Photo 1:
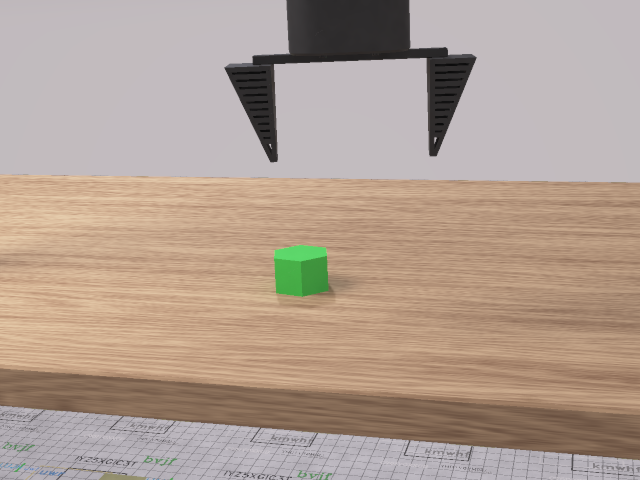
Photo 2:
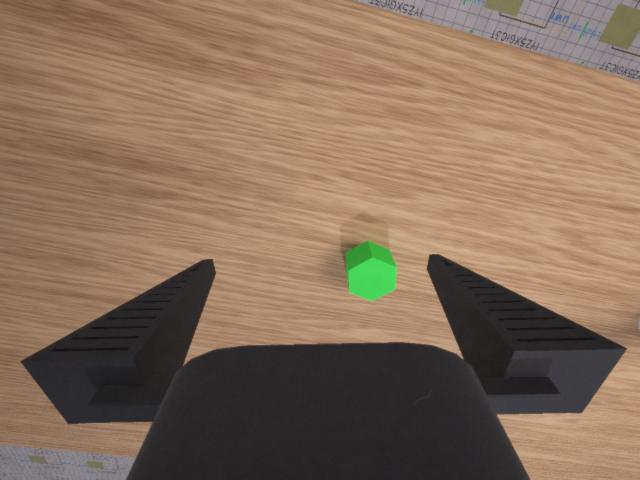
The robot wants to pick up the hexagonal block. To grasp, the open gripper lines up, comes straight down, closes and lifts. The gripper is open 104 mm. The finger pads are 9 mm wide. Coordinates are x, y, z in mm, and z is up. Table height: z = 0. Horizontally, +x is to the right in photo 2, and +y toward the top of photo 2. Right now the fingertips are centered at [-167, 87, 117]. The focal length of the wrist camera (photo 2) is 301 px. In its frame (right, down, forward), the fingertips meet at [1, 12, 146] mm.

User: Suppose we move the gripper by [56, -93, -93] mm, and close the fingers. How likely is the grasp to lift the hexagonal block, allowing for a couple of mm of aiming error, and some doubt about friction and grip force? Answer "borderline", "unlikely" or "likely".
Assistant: borderline
